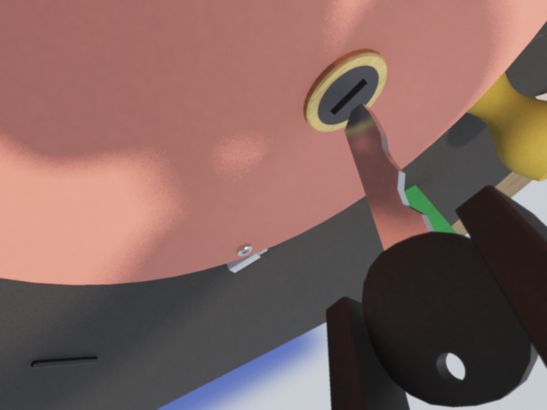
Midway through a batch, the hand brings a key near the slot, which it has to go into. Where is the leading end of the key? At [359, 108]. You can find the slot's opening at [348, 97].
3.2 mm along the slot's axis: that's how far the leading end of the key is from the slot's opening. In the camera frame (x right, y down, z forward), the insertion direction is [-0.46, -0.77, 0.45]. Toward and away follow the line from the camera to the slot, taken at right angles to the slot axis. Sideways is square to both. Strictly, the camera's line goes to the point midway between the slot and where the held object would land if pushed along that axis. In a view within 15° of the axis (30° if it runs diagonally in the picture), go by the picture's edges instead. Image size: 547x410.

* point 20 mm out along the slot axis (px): [408, 166]
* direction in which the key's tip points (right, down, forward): [-0.18, -0.89, 0.43]
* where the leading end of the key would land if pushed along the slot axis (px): [350, 98]
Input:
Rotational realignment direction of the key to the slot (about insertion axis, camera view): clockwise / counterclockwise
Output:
clockwise
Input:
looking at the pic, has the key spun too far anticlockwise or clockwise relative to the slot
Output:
anticlockwise
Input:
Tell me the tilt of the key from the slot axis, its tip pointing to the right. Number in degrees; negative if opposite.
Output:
16
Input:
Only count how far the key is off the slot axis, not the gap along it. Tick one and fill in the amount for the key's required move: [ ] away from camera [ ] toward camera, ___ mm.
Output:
Toward camera, 1.1 mm
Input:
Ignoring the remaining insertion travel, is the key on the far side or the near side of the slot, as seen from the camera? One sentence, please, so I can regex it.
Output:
It is on the far side.
